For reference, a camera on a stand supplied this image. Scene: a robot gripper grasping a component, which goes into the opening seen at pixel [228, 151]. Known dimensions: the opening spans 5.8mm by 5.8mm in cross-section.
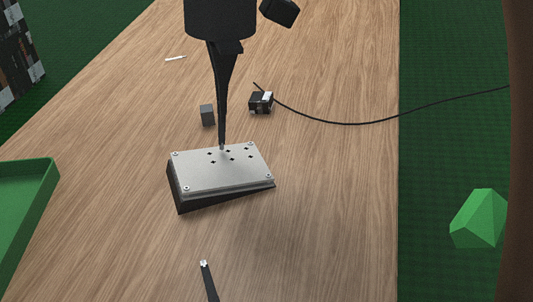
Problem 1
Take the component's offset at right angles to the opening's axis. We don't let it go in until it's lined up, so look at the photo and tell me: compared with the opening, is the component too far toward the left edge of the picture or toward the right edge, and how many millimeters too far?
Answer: Toward the left edge, 8 mm
